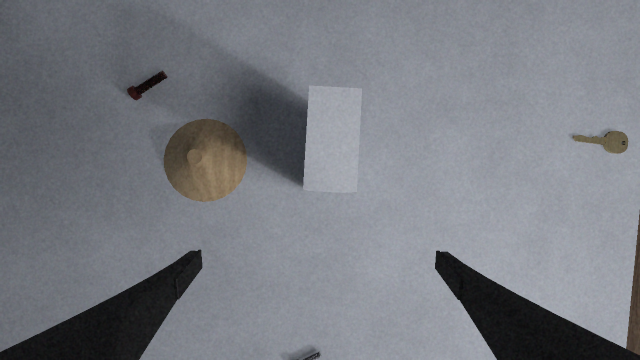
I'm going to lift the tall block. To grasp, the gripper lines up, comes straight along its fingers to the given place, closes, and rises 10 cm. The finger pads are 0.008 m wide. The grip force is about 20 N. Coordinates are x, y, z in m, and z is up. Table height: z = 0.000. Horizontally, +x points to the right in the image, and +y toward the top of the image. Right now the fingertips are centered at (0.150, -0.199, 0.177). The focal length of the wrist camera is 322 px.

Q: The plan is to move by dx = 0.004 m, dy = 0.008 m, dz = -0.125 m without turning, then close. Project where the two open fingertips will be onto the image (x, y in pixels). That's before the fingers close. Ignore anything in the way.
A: (265, 216) and (382, 217)

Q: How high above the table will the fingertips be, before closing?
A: 0.051 m

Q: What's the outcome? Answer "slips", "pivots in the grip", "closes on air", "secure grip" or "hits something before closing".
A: closes on air

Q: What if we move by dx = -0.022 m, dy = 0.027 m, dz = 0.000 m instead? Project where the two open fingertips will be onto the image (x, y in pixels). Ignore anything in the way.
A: (147, 187) and (378, 188)

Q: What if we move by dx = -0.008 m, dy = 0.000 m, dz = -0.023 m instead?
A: (203, 248) and (400, 249)

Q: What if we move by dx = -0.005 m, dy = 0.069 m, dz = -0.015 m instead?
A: (204, 94) and (407, 95)

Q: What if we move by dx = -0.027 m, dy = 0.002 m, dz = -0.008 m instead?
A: (142, 250) and (361, 251)
